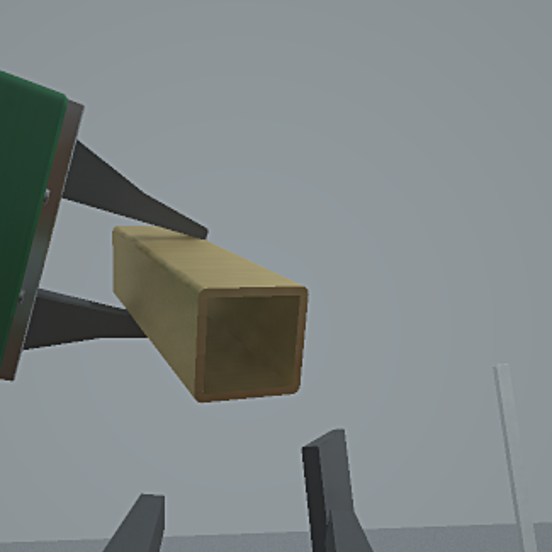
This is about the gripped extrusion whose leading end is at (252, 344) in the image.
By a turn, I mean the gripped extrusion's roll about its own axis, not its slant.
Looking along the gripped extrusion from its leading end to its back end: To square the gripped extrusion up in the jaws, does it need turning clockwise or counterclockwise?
Clockwise
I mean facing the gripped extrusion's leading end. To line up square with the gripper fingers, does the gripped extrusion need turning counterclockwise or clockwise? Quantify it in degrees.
Clockwise, 15°
